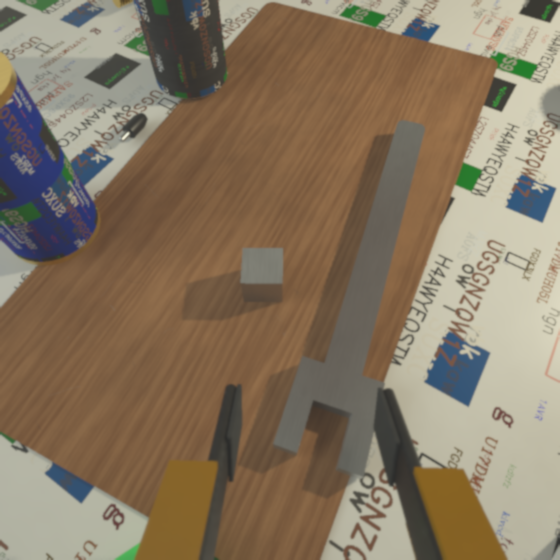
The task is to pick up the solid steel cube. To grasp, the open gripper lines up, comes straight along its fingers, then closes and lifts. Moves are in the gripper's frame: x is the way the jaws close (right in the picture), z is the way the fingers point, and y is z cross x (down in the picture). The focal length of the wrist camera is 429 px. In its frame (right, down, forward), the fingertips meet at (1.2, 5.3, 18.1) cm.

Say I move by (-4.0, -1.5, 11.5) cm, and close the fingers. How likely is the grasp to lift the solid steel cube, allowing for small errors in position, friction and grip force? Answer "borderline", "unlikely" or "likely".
borderline

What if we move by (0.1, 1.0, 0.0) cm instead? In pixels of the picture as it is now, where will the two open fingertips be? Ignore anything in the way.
(245, 424) and (375, 427)

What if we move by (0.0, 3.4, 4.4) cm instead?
(251, 405) and (354, 408)

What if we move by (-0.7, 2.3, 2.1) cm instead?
(234, 415) and (349, 418)

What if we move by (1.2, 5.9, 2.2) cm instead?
(272, 473) and (380, 476)

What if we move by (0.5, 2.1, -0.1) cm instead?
(255, 445) and (383, 449)

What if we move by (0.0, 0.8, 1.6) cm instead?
(246, 396) and (367, 399)

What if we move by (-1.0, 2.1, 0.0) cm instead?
(219, 442) and (347, 446)
